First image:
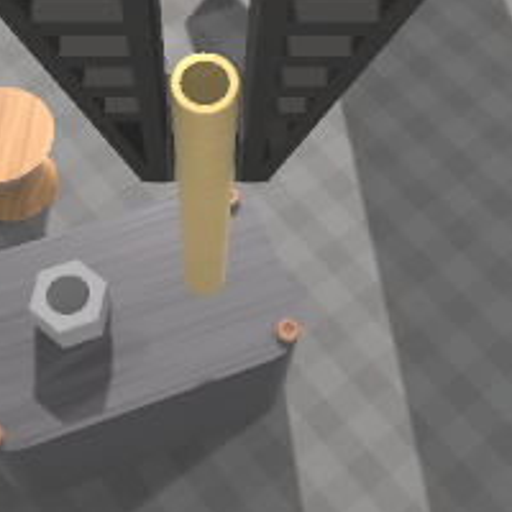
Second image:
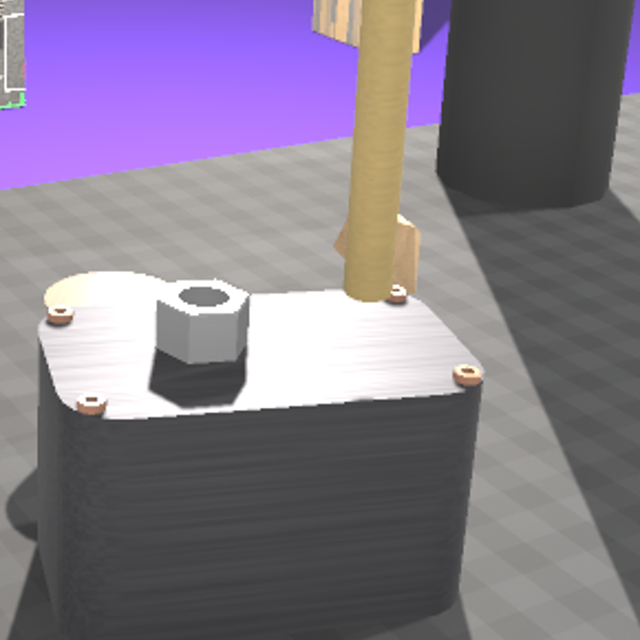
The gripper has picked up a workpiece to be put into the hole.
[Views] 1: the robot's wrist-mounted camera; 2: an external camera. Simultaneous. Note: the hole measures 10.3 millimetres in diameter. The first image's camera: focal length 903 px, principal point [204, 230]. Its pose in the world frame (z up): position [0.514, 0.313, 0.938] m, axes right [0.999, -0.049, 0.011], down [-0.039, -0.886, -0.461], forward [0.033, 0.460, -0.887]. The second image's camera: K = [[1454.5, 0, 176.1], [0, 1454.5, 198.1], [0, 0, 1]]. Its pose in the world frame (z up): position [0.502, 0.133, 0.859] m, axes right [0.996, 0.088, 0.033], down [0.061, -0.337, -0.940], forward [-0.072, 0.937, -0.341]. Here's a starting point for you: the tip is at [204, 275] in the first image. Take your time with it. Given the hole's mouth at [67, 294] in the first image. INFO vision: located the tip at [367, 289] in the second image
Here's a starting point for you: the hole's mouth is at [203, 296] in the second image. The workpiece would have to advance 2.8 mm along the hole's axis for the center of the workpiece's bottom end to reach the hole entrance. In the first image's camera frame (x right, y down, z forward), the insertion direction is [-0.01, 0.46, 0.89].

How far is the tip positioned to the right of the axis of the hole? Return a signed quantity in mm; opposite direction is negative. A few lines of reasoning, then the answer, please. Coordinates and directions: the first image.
Tip at [204, 275], hole at [67, 294]
Gap along the axis ≈ 2.8 mm
Pushed straight in, it lands at [204, 280]
Its miss has a component of 137.4 px to the right
Scale that way ≈ 4.22 px/mm
Offset = 137.4 / 4.22 = 32.6 mm
=> 32.6

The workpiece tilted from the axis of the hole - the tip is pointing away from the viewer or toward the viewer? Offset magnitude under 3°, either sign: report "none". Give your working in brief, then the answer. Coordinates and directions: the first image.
Tip at [204, 275]
50 mm back along its center line: [204, 197]
If it were straight, that would be at [207, 163]
The difference has a component of 31.7 px toward the viewer
At about 4.67 px/mm, that's 31.7 / 4.67 = 6.8 mm
Its rear end leans asin(6.8 / 50) = 8° that way, so its tip points away from the viewer
=> away

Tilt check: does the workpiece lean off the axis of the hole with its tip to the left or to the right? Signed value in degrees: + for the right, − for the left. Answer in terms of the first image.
2

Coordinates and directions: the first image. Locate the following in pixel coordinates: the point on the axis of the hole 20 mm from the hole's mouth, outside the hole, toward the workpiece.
[56, 257]

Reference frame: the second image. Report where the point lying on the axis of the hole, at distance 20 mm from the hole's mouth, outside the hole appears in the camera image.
[207, 202]

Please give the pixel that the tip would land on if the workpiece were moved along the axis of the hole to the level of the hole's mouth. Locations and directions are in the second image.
[366, 302]

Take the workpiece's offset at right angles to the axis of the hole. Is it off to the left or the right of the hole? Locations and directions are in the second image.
right
